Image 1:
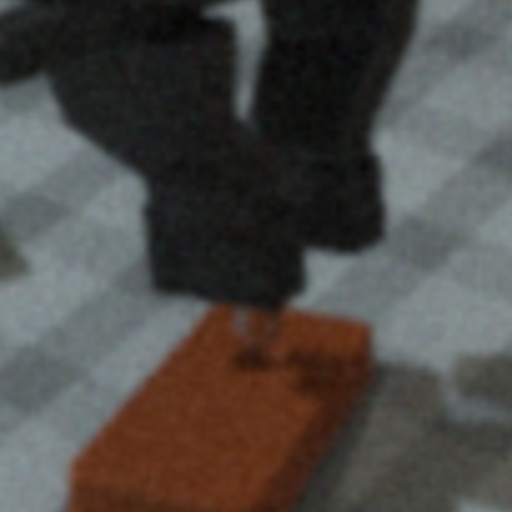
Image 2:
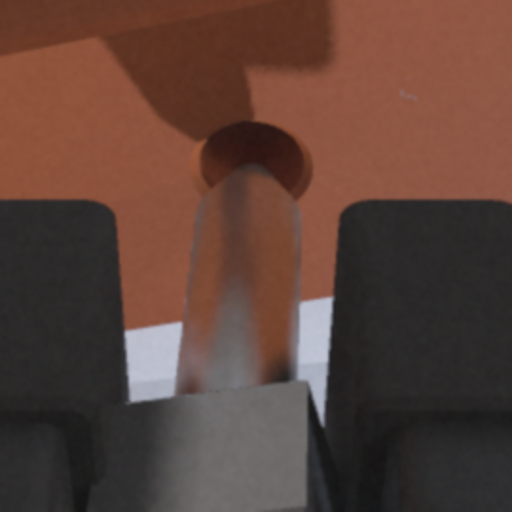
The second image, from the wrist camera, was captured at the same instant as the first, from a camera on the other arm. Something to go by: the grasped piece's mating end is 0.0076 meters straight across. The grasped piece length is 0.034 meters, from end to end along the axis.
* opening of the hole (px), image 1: [258, 359]
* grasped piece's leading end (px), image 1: [259, 352]
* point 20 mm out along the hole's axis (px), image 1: [261, 246]
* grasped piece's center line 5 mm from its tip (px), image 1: [260, 324]
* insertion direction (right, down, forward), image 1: [-0.03, 0.90, 0.43]
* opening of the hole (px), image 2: [251, 168]
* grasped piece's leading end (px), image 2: [251, 178]
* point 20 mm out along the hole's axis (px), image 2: [247, 372]
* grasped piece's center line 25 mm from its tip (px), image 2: [231, 455]
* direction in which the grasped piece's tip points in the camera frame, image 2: [0.06, -0.54, 0.84]
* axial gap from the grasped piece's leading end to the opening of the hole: 1.3 mm
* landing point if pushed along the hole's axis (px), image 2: [251, 167]
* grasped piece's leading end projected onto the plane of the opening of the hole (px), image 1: [258, 359]
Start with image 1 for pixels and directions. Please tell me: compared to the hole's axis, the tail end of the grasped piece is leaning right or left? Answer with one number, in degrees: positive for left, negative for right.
-1
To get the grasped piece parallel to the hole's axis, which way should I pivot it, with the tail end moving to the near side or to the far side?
near side
